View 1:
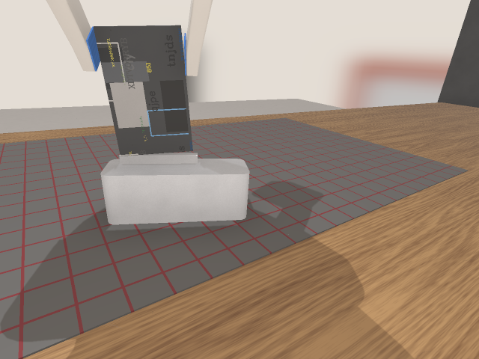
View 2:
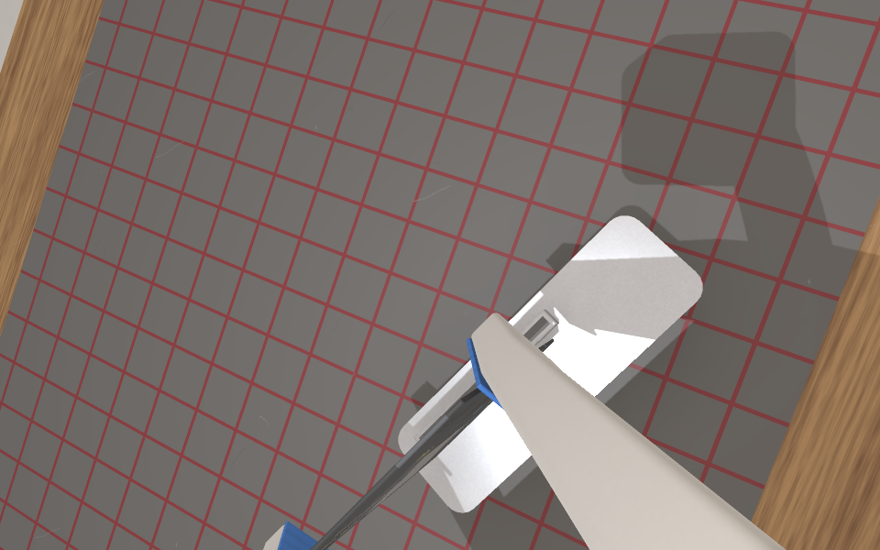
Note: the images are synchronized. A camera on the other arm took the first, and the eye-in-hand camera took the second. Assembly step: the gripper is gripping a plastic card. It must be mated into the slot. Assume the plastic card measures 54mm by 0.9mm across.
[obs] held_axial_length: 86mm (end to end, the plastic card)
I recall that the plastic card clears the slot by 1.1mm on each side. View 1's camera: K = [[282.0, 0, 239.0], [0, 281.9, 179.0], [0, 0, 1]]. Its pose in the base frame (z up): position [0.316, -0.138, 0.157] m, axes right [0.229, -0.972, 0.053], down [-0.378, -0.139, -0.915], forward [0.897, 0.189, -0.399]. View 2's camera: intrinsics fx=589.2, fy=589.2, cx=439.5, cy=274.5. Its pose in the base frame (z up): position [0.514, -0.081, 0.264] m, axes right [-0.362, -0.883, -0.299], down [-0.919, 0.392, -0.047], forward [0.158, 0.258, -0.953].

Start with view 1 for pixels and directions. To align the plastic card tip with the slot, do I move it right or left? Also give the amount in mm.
Right, 1.6 mm

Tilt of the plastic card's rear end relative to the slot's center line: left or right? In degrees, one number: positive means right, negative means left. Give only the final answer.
-4

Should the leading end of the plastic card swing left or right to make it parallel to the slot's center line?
Left

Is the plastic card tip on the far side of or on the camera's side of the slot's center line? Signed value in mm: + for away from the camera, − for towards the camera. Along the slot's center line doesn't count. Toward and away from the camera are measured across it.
-5.9
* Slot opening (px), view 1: (159, 153)
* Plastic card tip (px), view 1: (157, 153)
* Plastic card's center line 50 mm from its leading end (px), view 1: (147, 84)
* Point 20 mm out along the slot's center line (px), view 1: (158, 128)
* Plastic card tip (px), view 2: (492, 400)
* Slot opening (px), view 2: (482, 382)
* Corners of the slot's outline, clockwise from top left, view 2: (418, 438), (542, 316), (550, 323), (425, 445)
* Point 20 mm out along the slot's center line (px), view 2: (466, 391)
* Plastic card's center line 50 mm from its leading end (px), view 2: (433, 446)
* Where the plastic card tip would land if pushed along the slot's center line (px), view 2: (493, 398)
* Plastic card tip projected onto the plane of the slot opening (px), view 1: (157, 156)

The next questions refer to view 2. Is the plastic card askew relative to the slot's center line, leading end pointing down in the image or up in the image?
Up
